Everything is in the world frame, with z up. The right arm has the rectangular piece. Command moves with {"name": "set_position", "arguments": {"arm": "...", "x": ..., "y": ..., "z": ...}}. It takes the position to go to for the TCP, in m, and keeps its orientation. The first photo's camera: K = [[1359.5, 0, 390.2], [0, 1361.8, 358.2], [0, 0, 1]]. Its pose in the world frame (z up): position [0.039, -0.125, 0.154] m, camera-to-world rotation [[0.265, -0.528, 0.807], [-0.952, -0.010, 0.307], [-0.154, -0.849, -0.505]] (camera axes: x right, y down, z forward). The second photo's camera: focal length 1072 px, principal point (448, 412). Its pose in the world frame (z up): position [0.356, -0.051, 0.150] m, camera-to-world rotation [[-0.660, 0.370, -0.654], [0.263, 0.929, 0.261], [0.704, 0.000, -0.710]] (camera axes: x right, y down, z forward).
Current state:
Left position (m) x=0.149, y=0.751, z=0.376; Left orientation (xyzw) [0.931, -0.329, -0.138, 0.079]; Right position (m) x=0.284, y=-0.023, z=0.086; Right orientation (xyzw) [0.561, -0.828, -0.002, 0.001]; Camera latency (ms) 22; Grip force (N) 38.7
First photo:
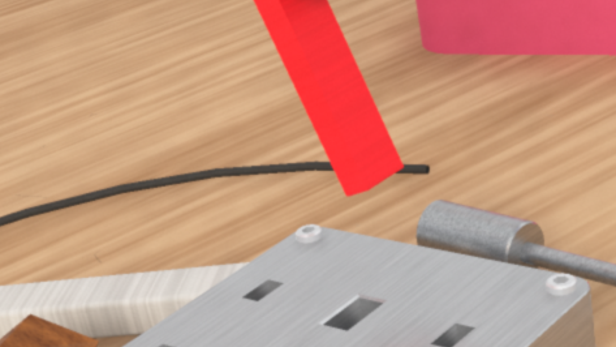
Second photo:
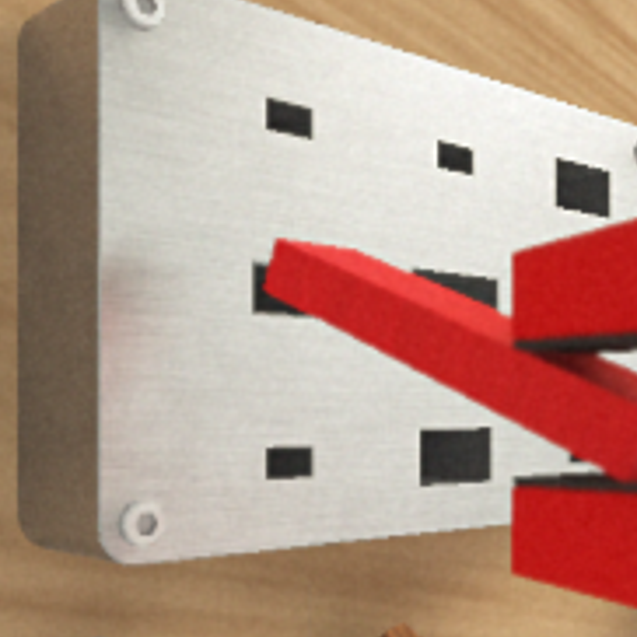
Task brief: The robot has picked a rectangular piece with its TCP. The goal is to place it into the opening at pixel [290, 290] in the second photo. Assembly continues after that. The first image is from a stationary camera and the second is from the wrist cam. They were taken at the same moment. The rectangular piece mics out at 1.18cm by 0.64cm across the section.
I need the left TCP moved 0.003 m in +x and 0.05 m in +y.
{"name": "set_position", "arguments": {"arm": "left", "x": 0.152, "y": 0.801, "z": 0.376}}
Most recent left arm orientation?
[0.931, -0.329, -0.138, 0.079]
